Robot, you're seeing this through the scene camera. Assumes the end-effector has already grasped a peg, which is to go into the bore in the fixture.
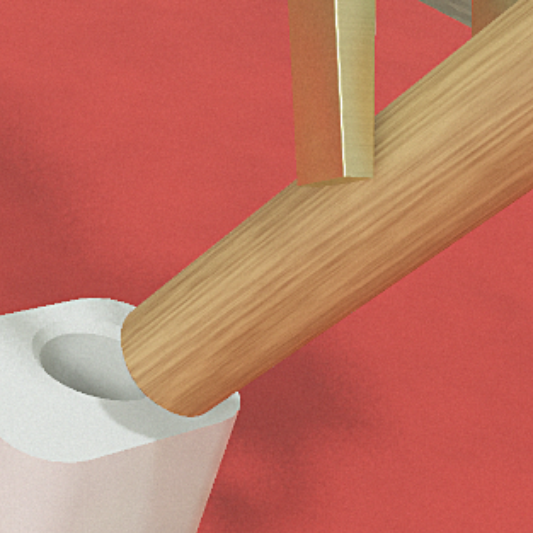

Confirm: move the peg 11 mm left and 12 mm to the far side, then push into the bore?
Not yet. Tilt the peg's top 27° left and 14° to the far side, pivoting on its tip. Then make that move, and slide it straight in.
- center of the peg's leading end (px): x=163, y=365
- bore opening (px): x=101, y=358
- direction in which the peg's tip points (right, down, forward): [-0.56, 0.45, 0.70]
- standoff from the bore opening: 9 mm
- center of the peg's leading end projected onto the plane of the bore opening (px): x=150, y=407
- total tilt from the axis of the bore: 31°
